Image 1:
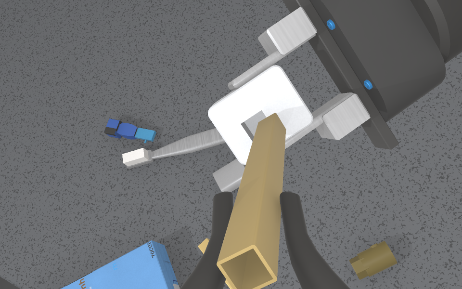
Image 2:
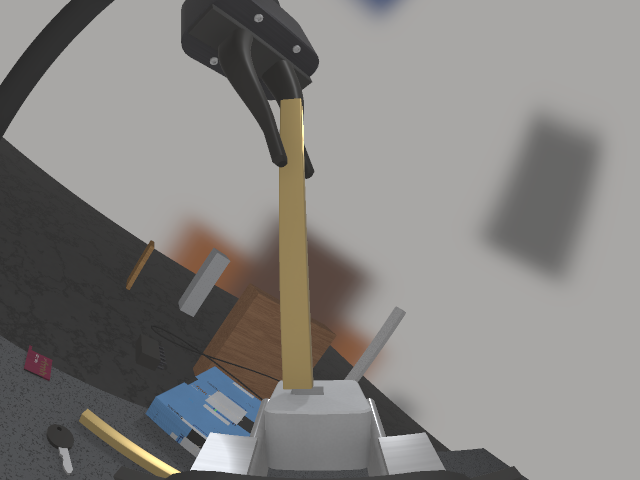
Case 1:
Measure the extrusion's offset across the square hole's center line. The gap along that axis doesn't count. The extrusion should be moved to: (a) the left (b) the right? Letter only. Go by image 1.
a

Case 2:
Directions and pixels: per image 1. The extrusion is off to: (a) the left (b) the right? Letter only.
b

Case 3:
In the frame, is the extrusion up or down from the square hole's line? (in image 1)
It's up from the line in the frame.

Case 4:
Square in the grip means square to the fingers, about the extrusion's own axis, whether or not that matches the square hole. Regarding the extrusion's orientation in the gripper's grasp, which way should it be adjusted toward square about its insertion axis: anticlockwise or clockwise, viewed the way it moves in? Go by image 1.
Clockwise

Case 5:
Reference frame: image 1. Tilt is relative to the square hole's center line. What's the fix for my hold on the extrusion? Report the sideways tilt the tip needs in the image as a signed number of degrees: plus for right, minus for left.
-4°

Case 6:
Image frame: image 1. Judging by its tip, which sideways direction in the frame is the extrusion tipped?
Right

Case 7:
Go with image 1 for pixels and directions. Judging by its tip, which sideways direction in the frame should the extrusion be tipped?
Left

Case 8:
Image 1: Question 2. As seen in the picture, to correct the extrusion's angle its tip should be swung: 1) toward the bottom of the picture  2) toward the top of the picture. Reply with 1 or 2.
1

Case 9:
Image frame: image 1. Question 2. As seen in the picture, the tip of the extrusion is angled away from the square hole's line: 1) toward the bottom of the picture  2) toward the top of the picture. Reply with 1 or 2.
2

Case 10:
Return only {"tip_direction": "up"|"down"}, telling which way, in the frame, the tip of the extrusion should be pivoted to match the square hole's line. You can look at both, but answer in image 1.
{"tip_direction": "down"}
